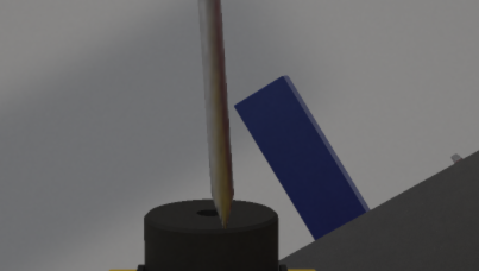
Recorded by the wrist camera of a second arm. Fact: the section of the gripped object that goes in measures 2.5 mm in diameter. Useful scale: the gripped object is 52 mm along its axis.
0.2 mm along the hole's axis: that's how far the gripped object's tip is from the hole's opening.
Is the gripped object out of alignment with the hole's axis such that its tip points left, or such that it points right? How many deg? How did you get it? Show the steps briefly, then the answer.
Tip at [225, 228]
20 mm back along its center line: [212, 48]
If it were straight, that would be at [223, 48]
The difference has a component of 10.5 px left
At about 9.15 px/mm, that's 10.5 / 9.15 = 1.1 mm
Its back end leans asin(1.1 / 20) = 3° that way, so its tip points right
So: Right, 3°
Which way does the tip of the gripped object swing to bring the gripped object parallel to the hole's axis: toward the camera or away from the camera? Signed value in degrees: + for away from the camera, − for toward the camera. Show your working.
If it were straight, the gripped object would be seen about 75° from end-on
It's seen about 76° from end-on
Its back end leans 76 - 75 = 1° away from the camera, so its tip points toward the camera
So: 1
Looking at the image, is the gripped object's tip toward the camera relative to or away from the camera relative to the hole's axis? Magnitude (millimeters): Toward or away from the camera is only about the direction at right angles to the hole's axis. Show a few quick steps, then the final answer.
Tip at [225, 228], hole at [211, 212]
Gap along the axis ≈ 0.2 mm
Pushed straight in, it lands at [225, 229]
Its miss has a component of 17.0 px toward the camera
Scale that way ≈ 2.1 px/mm
Offset = 17.0 / 2.1 = 8.1 mm
So: Toward, 8.1 mm
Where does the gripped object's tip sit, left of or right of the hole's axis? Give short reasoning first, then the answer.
Tip at [225, 228], hole at [211, 212]
Gap along the axis ≈ 0.2 mm
Pushed straight in, it lands at [225, 229]
Its miss has a component of 13.9 px right
Scale that way ≈ 8.52 px/mm
Offset = 13.9 / 8.52 = 1.6 mm
So: Right
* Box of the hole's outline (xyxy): [196, 209, 225, 216]
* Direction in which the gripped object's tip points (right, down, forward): [0.07, 1.00, 0.07]
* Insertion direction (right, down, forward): [0.01, 1.00, 0.08]
